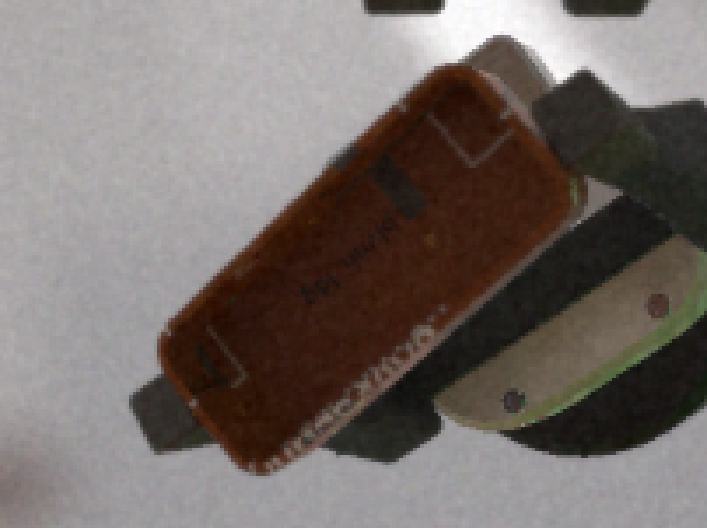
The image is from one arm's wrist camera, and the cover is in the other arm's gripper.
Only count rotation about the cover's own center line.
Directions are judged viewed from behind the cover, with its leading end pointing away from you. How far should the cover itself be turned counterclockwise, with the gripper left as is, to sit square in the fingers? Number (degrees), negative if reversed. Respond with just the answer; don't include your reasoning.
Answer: 7
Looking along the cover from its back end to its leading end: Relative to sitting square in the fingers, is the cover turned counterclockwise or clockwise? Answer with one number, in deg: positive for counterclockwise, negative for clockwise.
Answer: -7
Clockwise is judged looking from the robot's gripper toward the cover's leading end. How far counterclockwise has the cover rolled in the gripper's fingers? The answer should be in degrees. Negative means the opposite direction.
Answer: -7
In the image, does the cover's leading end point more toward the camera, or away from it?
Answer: toward
